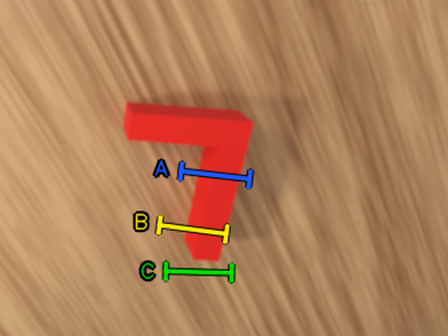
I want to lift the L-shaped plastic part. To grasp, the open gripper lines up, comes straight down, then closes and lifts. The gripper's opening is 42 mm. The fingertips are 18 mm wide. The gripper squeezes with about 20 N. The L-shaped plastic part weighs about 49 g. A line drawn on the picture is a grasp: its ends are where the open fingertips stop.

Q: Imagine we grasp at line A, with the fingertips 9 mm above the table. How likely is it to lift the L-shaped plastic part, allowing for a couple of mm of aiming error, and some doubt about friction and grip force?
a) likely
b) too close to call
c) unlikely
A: a
